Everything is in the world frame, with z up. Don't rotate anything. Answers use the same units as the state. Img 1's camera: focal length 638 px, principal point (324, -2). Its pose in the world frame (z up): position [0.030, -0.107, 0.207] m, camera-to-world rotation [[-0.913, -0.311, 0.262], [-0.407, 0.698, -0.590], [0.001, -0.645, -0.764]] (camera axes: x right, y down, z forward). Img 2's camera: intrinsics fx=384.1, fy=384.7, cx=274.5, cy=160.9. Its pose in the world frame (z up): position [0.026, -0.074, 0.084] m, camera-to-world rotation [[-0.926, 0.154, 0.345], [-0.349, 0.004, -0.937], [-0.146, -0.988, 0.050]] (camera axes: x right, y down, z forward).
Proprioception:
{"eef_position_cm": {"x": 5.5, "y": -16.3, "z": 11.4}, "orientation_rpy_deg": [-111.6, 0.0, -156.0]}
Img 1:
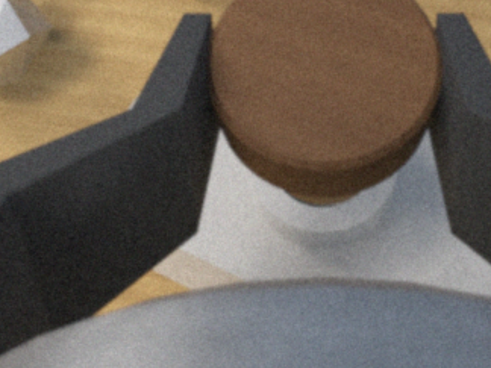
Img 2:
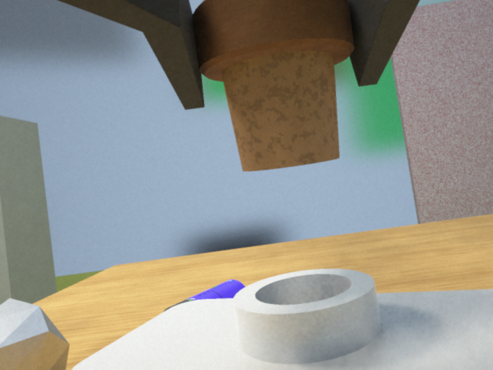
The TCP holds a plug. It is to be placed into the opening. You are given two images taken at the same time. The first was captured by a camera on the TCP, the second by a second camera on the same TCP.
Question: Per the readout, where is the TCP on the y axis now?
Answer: -16.3

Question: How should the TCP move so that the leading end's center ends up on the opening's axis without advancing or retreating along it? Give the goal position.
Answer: {"x": 6.1, "y": -17.6, "z": 11.4}

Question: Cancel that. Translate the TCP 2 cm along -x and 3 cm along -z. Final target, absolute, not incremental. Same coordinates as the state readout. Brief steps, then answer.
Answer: Now at {"x": 5.5, "y": -16.3, "z": 11.4}
Move by {"x": -2.0, "y": 0.0, "z": -3.0}
x: 5.5 - 2.0 = 3.5
y: -16.3 + 0.0 = -16.3
z: 11.4 - 3.0 = 8.4
Final answer: {"x": 3.5, "y": -16.3, "z": 8.4}
